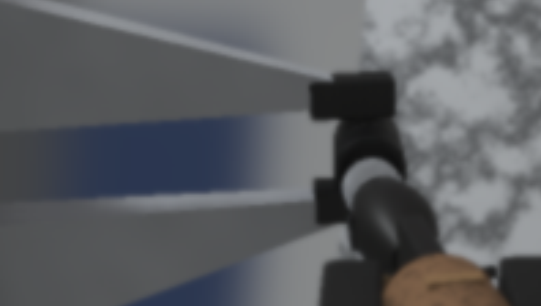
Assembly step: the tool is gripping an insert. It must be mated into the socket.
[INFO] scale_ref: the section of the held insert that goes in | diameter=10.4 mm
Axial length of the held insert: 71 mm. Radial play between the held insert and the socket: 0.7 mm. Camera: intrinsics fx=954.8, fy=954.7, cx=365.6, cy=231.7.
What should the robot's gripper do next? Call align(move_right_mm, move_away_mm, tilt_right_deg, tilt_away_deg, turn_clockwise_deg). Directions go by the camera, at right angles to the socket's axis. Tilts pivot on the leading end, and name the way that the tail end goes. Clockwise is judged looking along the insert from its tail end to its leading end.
align(0.1, 2.9, -8, 0, 0)
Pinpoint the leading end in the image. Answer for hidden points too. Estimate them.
[370, 185]
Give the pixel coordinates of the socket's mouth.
[370, 173]
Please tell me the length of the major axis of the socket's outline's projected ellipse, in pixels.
60 px
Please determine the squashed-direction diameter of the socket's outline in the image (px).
57 px
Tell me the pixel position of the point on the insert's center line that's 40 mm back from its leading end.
[417, 270]
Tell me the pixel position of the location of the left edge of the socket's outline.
[340, 176]
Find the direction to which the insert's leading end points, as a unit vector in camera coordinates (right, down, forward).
[-0.16, -0.35, 0.92]
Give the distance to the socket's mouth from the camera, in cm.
18.9 cm
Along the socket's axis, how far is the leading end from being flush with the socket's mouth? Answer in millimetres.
16.1 mm
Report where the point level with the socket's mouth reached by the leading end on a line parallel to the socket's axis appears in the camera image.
[368, 159]
